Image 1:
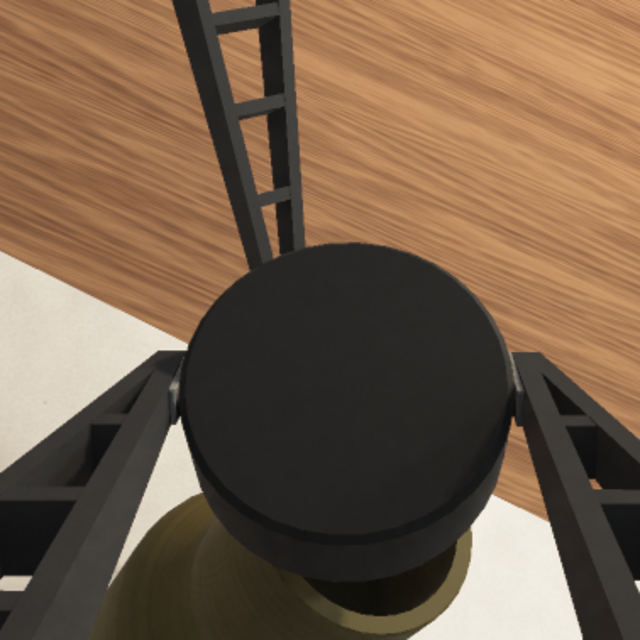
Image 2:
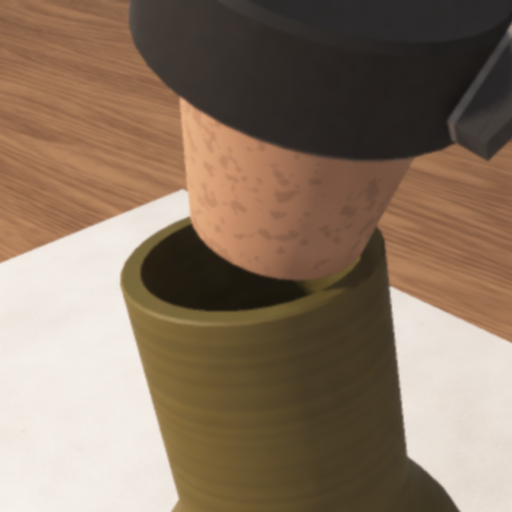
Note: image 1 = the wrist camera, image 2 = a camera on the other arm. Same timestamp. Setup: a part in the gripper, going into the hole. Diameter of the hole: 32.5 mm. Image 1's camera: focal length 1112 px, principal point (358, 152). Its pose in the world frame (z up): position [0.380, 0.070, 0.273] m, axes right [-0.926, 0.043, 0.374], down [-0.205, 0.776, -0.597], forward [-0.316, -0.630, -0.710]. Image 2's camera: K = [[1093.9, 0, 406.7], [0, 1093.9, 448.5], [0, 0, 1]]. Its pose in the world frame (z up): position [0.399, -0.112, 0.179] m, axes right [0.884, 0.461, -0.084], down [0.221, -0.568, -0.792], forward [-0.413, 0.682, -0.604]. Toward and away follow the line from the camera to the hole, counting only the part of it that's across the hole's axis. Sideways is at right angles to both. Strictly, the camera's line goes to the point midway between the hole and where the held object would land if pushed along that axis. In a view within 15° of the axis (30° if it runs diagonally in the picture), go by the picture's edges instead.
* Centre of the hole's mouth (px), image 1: (368, 514)
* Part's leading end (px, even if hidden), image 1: (350, 497)
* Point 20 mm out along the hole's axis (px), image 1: (418, 466)
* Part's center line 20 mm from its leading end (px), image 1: (348, 442)
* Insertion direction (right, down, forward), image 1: [-0.37, 0.60, 0.71]
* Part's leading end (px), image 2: (279, 219)
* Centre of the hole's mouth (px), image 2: (252, 254)
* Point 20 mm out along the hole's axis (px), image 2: (227, 119)
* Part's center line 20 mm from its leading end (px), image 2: (306, 94)
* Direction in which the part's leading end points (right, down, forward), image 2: [-0.25, 0.64, 0.72]
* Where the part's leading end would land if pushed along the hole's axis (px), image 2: (285, 259)
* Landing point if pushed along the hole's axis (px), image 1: (337, 511)

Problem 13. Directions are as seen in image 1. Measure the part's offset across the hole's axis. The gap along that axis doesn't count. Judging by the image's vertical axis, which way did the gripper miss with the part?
Up

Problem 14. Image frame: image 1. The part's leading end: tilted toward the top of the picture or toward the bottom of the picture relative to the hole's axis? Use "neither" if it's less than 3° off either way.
Down

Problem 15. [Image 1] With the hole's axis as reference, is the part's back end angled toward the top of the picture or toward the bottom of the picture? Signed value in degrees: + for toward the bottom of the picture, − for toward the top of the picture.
-16.2

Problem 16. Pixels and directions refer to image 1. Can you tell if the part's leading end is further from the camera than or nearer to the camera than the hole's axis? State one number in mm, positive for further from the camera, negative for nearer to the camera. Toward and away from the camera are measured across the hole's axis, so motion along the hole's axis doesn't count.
-4.1

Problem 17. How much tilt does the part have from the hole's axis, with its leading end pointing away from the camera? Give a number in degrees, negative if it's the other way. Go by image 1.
15.8

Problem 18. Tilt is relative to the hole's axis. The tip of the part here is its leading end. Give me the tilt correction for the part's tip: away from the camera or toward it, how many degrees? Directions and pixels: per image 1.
Toward the camera, 15.8°
